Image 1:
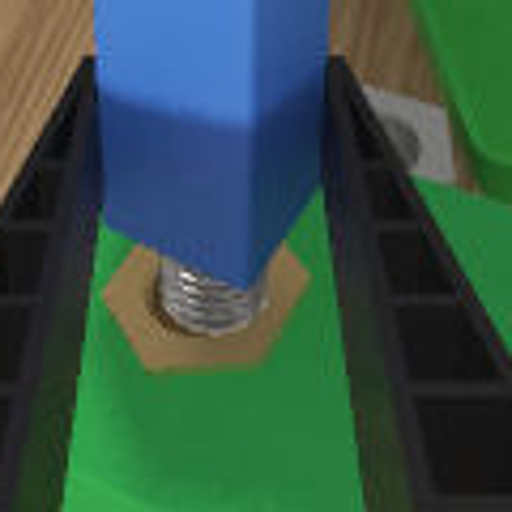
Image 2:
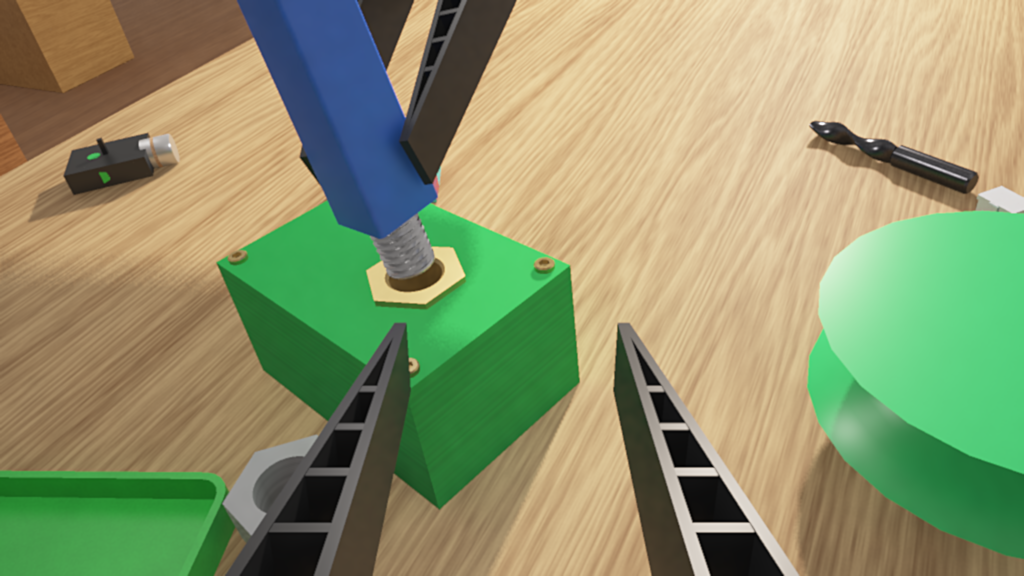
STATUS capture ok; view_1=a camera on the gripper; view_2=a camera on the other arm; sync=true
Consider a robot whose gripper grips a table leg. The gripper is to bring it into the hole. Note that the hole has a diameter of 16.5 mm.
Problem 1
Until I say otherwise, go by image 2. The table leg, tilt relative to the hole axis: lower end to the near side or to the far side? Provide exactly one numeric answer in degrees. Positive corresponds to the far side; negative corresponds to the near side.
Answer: -3

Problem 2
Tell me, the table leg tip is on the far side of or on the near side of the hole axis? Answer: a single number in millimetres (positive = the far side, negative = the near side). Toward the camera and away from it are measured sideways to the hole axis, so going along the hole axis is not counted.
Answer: 3

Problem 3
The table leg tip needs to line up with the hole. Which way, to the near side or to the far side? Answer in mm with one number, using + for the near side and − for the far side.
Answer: 3

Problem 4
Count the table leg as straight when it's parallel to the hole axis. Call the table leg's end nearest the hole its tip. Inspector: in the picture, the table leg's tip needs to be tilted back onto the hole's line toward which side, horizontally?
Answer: Left

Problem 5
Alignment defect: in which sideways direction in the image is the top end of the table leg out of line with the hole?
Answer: Left

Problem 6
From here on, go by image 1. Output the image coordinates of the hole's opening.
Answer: (204, 284)

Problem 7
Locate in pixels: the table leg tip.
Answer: (214, 291)

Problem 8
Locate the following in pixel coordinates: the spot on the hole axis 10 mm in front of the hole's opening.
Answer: (193, 242)

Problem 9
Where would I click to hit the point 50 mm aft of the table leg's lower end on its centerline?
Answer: (214, 35)

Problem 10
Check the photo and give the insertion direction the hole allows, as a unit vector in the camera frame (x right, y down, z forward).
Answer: [0.16, 0.75, 0.64]

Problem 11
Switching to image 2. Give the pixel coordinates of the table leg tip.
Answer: (411, 264)

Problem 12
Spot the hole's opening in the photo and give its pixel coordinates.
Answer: (414, 273)

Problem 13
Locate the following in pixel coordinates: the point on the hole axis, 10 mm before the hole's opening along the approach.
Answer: (408, 246)

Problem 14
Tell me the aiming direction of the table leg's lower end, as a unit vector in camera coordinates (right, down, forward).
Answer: [0.27, 0.77, 0.58]

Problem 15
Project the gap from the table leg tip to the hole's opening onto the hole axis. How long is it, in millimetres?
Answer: 1 mm

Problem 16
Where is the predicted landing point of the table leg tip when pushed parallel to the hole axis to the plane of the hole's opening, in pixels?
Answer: (412, 268)

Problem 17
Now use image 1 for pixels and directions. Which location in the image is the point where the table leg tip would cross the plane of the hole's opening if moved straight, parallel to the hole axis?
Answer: (215, 297)
